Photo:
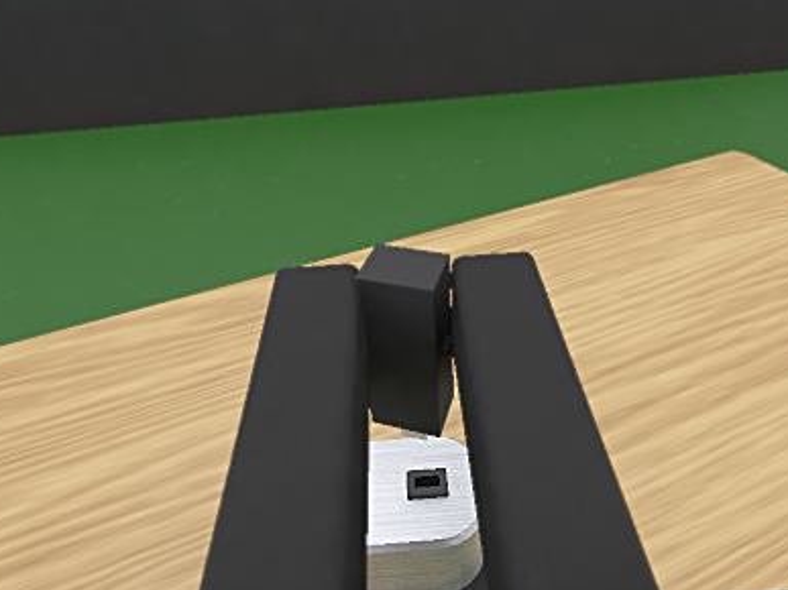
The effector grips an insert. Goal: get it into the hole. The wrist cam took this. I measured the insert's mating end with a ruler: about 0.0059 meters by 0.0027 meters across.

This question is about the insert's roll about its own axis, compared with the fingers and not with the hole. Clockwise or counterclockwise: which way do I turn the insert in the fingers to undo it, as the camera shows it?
counterclockwise
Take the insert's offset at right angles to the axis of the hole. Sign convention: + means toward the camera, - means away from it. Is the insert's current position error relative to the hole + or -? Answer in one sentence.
The error is +.
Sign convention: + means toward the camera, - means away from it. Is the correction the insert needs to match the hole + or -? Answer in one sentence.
The correction is -.
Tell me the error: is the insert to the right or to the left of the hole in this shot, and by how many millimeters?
To the left, 1.7 millimeters
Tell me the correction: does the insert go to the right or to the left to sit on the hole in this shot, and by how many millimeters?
To the right, 1.7 millimeters
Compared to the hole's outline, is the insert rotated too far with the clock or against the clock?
with
